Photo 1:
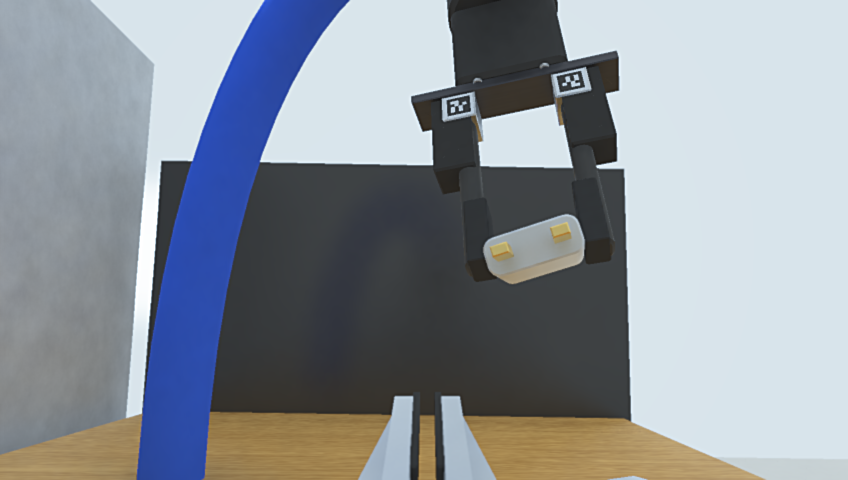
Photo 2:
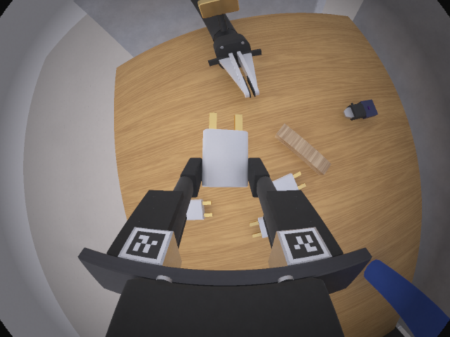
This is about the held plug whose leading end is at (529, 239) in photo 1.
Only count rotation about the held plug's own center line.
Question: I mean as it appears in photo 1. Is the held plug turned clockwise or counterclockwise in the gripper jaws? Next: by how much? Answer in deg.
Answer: Counterclockwise, 8°
